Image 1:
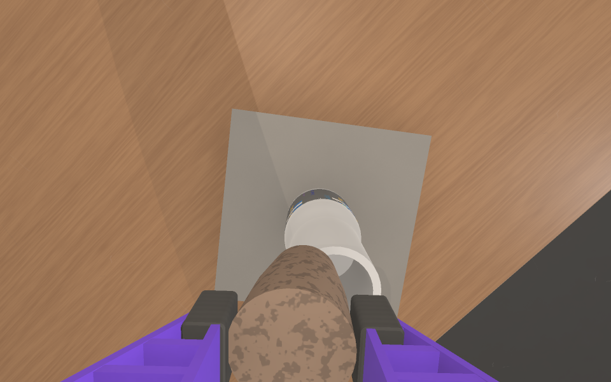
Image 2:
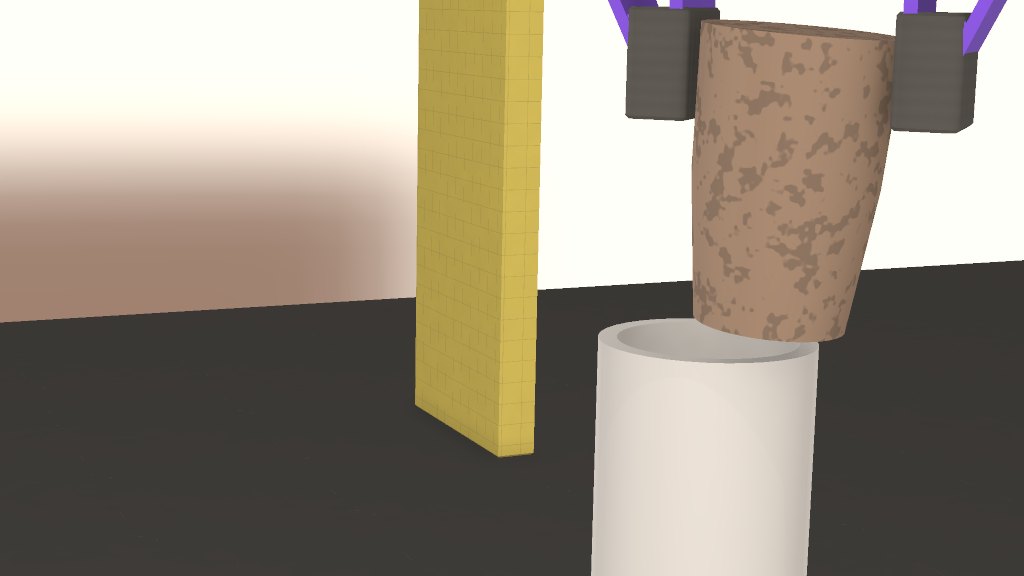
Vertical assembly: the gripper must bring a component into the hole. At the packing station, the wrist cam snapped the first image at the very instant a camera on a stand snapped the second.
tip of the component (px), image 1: (303, 276)
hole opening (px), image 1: (333, 292)
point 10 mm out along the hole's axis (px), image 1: (336, 305)
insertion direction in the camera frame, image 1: [-0.01, -0.17, 0.99]
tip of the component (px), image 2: (768, 322)
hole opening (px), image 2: (707, 339)
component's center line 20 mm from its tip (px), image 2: (783, 194)
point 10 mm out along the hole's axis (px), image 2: (710, 278)
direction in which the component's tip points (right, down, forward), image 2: [-0.08, 0.97, 0.22]
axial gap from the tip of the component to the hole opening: 5.3 mm
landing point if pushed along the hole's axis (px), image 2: (766, 355)
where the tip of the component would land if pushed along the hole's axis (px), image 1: (303, 271)
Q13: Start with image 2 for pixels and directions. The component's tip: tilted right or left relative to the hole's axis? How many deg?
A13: 4 deg left
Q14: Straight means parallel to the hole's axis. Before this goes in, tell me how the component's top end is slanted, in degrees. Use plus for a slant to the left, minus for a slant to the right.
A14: -4°
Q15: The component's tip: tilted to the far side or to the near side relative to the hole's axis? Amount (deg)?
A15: 2 deg to the far side
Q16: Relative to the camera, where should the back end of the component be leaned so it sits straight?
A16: Away from the camera
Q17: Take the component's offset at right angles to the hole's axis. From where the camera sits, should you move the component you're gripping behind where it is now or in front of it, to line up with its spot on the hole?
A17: Behind
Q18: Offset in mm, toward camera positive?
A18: 10.5 mm
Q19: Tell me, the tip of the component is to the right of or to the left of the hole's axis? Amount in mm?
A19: 9.4 mm right
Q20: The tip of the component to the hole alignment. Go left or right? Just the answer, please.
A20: left
